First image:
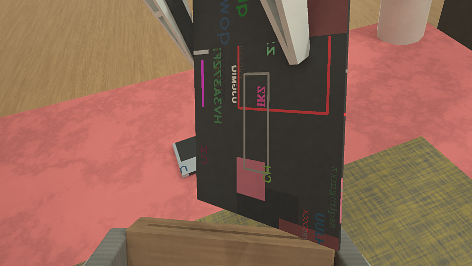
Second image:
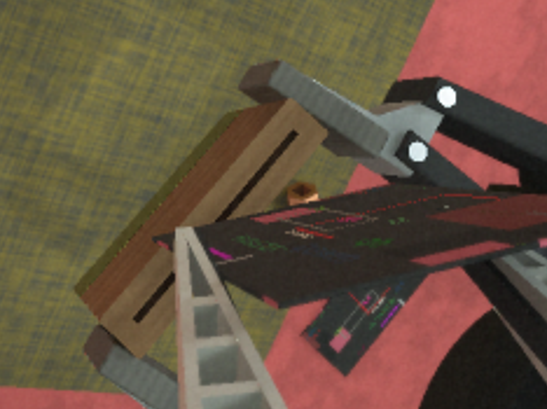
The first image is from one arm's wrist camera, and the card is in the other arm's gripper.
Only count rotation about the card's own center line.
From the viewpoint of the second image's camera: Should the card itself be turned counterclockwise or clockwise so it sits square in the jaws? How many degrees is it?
8 deg clockwise
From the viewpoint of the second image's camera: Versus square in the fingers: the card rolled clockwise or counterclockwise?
Counterclockwise
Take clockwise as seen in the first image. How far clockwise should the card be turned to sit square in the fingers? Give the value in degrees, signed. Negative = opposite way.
8
